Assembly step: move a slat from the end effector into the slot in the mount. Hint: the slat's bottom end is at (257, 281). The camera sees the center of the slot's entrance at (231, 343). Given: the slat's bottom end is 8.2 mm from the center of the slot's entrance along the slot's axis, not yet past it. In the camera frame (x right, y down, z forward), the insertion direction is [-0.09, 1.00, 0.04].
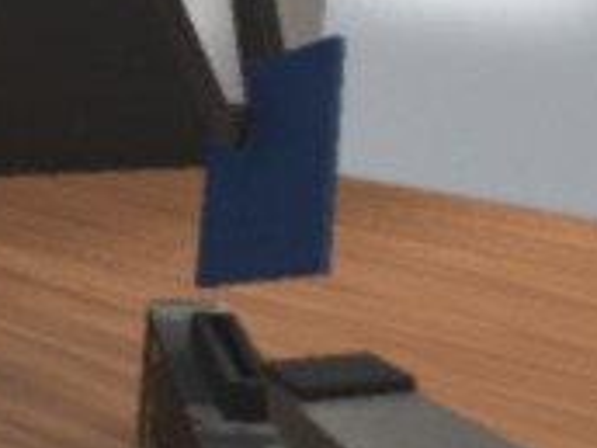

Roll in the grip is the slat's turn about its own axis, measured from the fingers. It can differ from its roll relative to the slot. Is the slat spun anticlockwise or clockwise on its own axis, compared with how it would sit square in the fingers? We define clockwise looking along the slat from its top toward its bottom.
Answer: Anticlockwise
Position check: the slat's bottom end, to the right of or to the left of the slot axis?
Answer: Right
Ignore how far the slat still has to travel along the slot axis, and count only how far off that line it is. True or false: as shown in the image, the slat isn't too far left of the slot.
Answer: True
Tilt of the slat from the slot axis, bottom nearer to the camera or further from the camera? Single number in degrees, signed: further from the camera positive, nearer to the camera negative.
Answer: -21
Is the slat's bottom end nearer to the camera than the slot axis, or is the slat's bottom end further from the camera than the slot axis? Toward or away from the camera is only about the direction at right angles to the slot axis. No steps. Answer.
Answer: Further
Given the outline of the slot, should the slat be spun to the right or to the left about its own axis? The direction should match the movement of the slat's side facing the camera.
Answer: Left
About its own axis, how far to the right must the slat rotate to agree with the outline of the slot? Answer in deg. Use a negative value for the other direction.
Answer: -26
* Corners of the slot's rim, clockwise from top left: (206, 314), (222, 315), (260, 378), (241, 377)
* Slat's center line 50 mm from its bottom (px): (272, 104)
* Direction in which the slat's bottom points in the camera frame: [-0.11, 0.94, -0.32]
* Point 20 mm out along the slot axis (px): (238, 261)
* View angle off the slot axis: 75°
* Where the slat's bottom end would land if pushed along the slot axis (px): (254, 311)
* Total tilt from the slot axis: 21°
